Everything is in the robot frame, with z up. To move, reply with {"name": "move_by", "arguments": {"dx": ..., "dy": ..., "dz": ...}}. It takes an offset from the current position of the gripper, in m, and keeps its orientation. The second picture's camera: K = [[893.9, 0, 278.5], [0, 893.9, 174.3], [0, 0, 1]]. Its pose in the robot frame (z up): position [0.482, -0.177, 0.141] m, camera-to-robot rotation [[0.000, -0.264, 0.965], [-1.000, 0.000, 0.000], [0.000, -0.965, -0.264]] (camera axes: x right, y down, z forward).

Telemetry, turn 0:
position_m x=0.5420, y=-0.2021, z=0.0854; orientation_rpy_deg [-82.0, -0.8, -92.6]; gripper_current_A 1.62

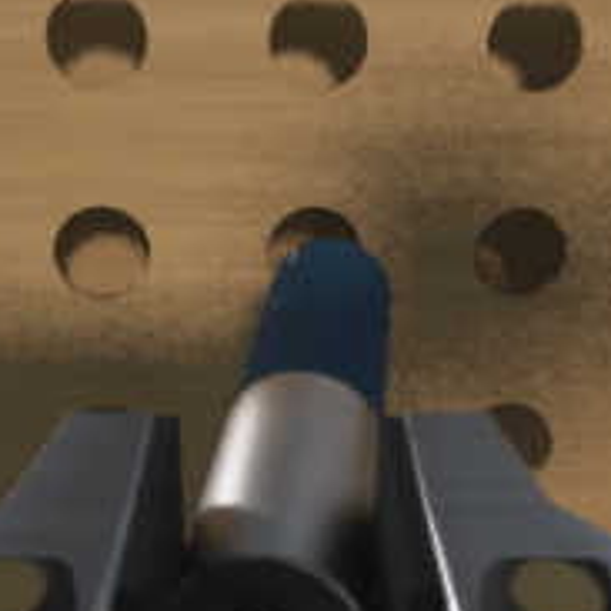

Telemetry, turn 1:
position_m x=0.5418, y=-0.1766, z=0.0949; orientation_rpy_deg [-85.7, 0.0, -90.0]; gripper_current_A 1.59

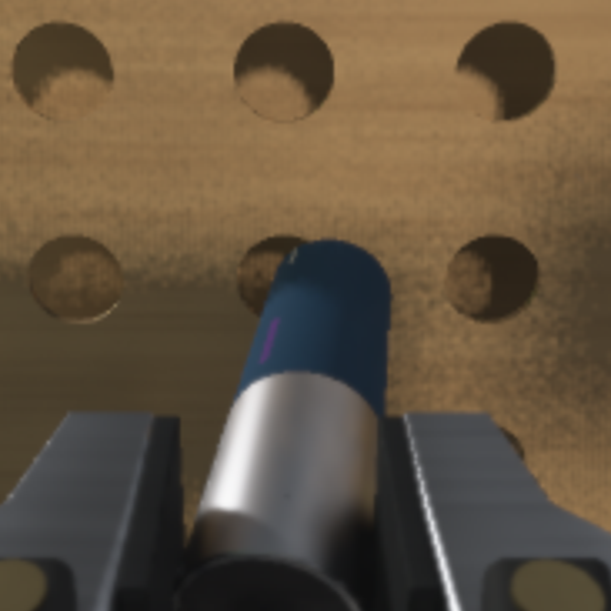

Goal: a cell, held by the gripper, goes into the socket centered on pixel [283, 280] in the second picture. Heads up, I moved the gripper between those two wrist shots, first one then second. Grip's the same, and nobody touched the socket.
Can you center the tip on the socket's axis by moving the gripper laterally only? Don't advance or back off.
{"name": "move_by", "arguments": {"dx": 0.0000, "dy": 0.0055, "dz": -0.0126}}

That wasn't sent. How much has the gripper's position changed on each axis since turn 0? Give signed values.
x=-0.0002, y=0.0255, z=0.0095
